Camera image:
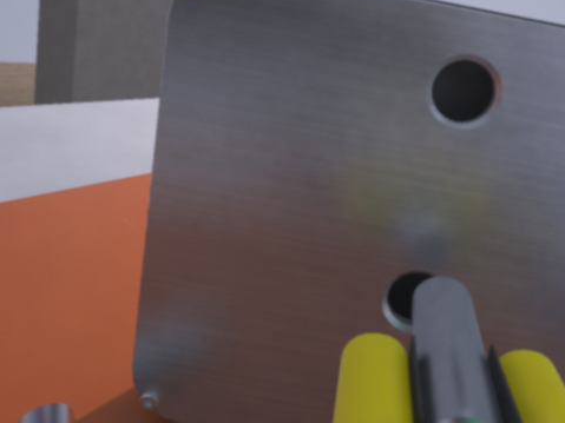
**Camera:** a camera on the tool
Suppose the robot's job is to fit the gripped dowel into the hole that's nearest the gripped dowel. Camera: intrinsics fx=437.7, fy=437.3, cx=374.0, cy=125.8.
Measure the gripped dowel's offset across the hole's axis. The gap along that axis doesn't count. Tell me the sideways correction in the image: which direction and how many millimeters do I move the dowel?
Left, 5.3 mm
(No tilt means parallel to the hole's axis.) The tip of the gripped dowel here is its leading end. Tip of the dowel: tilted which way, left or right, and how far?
3° to the right
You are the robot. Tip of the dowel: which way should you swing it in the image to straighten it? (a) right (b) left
b
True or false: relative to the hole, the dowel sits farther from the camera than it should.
False
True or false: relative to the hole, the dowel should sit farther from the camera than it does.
True
